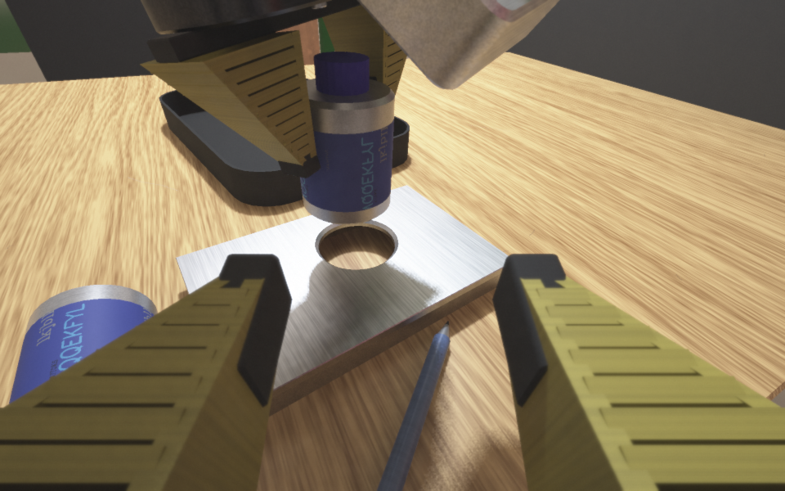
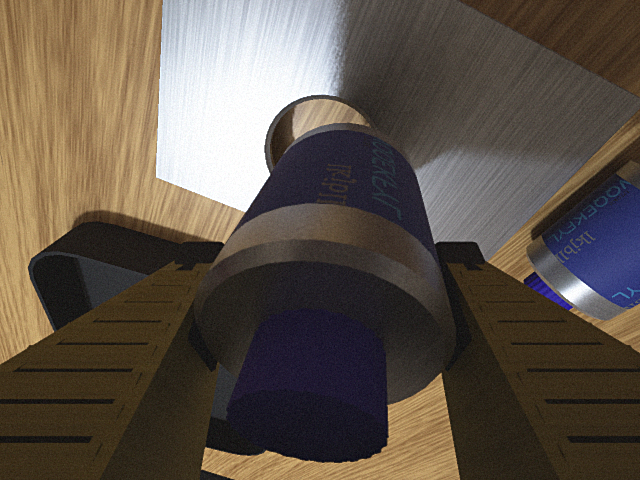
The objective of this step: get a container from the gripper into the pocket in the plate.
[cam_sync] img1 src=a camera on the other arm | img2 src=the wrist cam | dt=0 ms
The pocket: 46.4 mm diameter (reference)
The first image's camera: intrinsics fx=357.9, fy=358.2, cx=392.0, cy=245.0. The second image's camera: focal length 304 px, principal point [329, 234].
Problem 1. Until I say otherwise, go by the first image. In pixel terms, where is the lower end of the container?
[347, 202]
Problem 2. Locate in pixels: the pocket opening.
[357, 241]
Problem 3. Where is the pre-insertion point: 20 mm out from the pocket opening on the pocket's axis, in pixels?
[356, 213]
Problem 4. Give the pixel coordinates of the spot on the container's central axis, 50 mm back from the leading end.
[343, 103]
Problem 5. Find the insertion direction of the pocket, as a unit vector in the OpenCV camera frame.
[-0.04, 0.79, 0.62]
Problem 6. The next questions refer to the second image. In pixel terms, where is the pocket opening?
[323, 159]
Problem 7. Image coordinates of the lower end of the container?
[344, 192]
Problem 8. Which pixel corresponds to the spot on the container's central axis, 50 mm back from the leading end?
[323, 322]
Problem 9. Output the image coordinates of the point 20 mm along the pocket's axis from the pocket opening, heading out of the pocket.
[315, 180]
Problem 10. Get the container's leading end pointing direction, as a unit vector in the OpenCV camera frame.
[0.12, -0.59, 0.80]
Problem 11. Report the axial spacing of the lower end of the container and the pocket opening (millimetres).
35 mm
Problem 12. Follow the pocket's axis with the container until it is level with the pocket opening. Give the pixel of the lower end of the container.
[351, 152]
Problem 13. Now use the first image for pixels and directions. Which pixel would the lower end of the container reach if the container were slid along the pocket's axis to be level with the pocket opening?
[349, 253]
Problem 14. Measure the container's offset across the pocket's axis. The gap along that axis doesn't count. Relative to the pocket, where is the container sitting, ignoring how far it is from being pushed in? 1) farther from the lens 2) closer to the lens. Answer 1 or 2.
2
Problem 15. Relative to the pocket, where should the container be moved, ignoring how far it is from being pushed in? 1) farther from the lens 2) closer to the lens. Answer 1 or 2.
1
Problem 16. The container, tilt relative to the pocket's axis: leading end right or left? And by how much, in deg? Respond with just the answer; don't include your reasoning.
0°
